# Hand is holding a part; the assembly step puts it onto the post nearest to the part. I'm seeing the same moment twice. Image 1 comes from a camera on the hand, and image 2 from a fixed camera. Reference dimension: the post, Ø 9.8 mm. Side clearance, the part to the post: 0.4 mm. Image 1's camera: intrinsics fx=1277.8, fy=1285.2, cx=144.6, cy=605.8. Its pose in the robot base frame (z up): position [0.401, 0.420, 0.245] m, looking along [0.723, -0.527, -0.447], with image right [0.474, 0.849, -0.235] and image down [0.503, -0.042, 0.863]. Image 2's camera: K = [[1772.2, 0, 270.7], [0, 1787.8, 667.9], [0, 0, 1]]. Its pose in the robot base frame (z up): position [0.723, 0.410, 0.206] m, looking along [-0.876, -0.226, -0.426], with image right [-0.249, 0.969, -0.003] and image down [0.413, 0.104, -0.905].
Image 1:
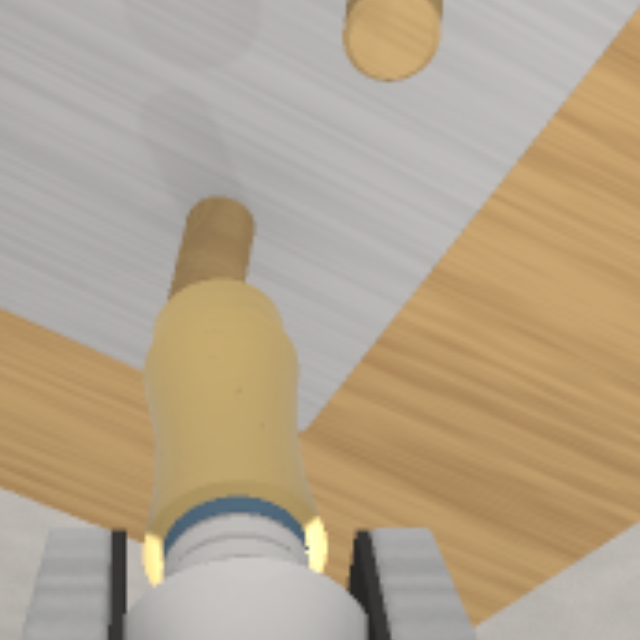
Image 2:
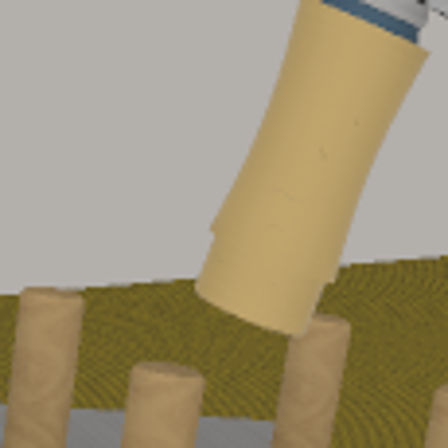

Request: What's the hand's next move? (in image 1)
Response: Swing the part's tail end 8° left and 10° farther from the camera, pivoting on its leading end. Move the part 0.26 cm left and 1.00 cm farther from the camera. Then slide it straight on.
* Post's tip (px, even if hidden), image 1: [194, 351]
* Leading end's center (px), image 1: [218, 337]
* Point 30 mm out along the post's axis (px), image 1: [157, 525]
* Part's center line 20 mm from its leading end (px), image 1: [225, 437]
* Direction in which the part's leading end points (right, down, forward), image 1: [0.00, -0.69, 0.73]
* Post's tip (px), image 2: [169, 368]
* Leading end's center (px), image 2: [248, 312]
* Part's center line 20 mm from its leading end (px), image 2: [307, 167]
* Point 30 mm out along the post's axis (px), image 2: [205, 132]
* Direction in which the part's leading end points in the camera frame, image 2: [-0.38, 0.87, 0.31]
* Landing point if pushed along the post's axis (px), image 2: [238, 373]
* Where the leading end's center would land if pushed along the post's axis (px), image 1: [226, 294]
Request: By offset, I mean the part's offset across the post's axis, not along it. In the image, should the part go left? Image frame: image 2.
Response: Yes
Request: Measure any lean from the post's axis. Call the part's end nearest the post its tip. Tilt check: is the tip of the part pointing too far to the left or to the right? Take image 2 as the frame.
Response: left
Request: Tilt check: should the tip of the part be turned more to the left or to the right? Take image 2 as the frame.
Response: right
